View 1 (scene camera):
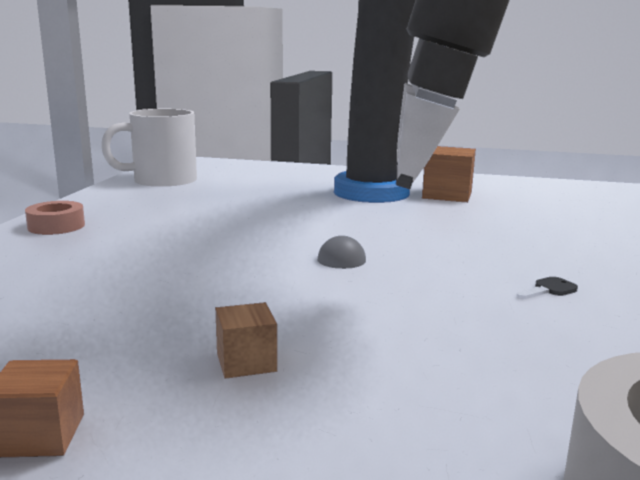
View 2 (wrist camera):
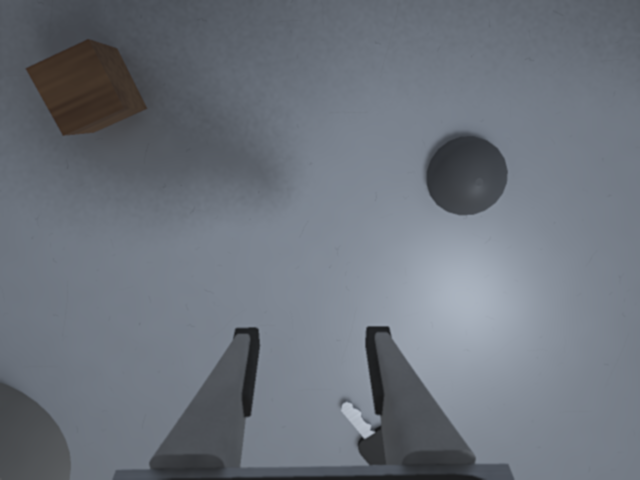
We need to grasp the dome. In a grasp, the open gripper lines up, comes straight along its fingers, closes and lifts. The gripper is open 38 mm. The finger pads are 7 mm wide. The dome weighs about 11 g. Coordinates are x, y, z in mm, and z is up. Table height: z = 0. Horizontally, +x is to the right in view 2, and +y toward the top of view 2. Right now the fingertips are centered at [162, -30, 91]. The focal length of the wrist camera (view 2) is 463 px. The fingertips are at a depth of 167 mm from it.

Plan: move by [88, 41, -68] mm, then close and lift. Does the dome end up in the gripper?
No.
